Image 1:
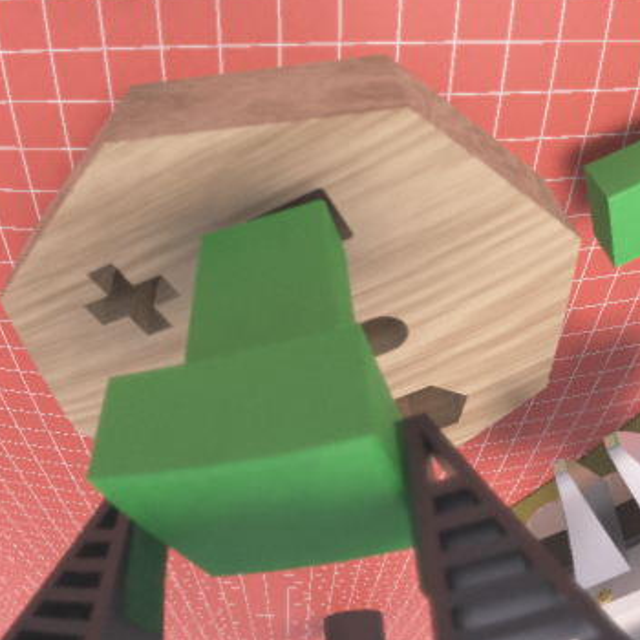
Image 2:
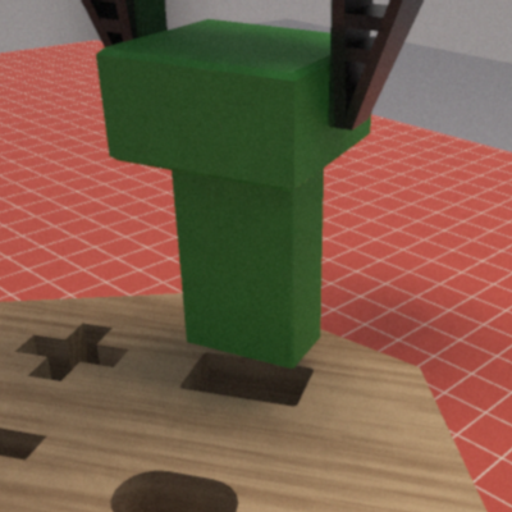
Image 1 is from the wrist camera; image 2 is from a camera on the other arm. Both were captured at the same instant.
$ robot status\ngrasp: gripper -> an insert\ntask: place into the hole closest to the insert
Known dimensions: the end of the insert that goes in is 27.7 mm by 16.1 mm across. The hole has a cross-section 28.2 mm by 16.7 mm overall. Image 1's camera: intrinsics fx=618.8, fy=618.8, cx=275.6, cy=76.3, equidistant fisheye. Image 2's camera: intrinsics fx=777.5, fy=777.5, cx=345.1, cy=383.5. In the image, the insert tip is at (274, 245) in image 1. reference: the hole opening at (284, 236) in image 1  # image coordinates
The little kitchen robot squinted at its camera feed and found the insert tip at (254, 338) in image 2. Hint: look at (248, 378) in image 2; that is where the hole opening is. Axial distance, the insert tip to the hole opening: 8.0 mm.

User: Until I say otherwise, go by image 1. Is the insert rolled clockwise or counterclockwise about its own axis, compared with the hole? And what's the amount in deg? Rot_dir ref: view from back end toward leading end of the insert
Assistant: clockwise, 9.3°
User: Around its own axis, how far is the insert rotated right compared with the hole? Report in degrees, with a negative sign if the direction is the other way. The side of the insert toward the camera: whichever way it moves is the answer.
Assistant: 9.3
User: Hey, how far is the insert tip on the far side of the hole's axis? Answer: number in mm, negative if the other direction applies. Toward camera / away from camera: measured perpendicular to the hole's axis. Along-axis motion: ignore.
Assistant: -4.3
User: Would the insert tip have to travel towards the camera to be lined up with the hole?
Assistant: no
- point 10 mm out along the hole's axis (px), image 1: (285, 265)
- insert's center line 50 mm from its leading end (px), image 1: (274, 445)
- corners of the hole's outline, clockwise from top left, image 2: (204, 351), (315, 368), (296, 407), (178, 388)
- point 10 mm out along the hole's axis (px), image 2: (246, 341)
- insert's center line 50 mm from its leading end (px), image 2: (246, 123)
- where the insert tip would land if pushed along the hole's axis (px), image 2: (255, 367)
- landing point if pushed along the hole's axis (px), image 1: (273, 222)
